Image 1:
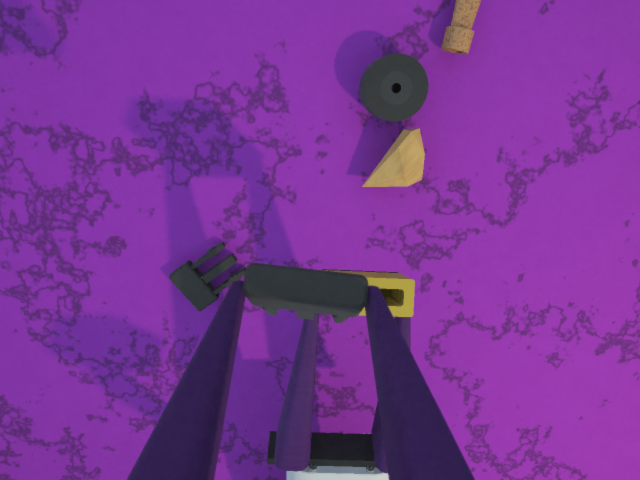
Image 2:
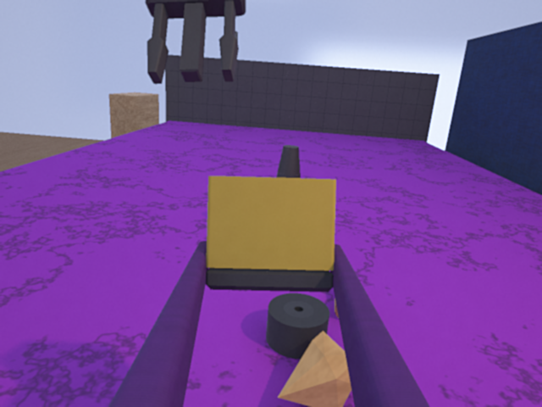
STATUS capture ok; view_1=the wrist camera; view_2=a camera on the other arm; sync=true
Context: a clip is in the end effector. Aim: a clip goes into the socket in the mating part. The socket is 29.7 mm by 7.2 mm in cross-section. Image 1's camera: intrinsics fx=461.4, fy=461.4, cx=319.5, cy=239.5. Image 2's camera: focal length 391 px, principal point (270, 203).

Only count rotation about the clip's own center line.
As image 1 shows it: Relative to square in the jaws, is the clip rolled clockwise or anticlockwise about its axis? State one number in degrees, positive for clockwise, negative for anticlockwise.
5
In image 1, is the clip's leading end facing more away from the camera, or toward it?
away
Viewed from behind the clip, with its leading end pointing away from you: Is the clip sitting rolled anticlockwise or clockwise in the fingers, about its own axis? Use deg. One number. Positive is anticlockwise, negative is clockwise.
-5
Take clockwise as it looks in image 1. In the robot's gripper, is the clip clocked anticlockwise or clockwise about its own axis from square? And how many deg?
clockwise, 5°
